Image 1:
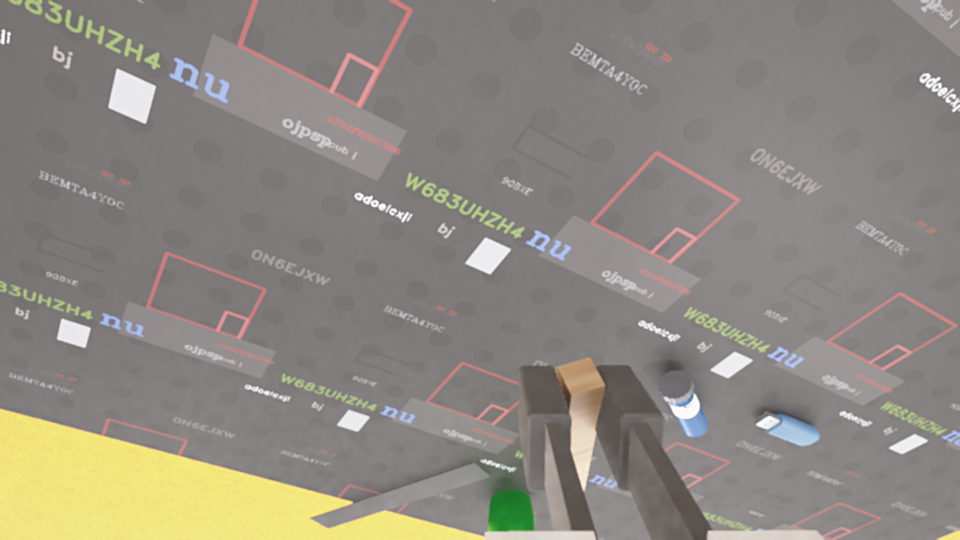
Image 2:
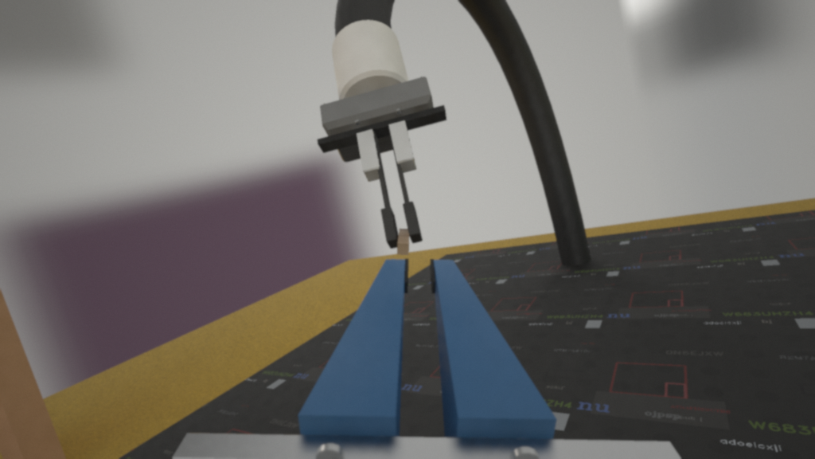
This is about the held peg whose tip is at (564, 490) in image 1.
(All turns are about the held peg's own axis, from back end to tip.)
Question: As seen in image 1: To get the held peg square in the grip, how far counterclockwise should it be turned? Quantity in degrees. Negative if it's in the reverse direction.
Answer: -18

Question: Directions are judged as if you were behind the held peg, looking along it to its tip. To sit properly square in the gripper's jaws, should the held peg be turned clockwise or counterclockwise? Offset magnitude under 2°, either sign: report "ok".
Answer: clockwise

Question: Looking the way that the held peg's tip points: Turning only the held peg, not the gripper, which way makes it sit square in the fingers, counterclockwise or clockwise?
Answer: clockwise
